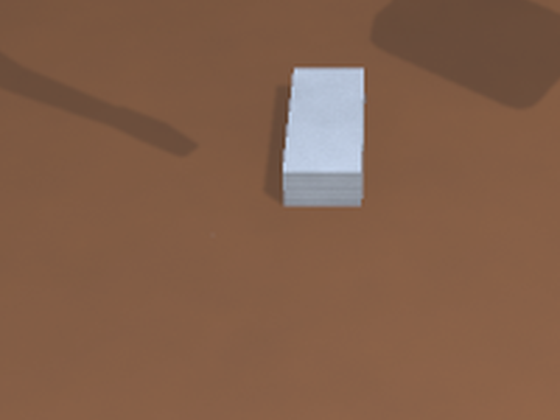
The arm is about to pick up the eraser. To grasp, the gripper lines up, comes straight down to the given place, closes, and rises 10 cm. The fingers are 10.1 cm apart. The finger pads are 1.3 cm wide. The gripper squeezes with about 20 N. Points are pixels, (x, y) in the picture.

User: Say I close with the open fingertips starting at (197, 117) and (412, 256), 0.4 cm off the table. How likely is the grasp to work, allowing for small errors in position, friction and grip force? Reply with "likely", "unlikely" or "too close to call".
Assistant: too close to call
